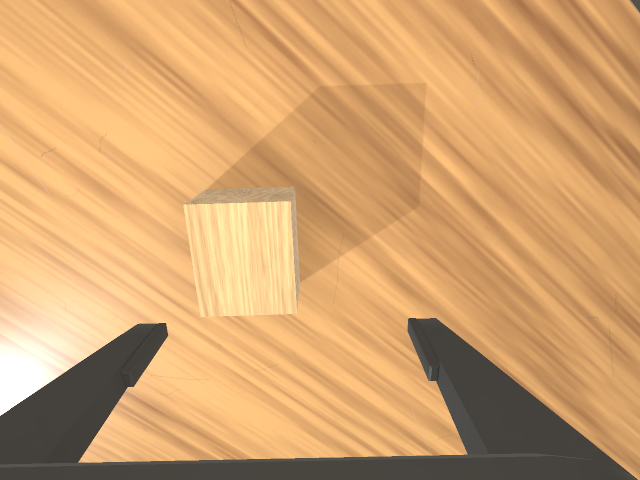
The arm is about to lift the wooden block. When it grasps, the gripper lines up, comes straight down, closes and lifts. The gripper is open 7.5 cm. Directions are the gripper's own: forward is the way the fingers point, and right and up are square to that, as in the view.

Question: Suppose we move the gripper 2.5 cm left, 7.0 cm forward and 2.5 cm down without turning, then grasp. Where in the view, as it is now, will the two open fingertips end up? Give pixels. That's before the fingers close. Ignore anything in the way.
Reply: (178, 297) and (324, 294)

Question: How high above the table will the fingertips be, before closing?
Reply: 1.6 cm

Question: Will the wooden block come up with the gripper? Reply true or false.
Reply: true
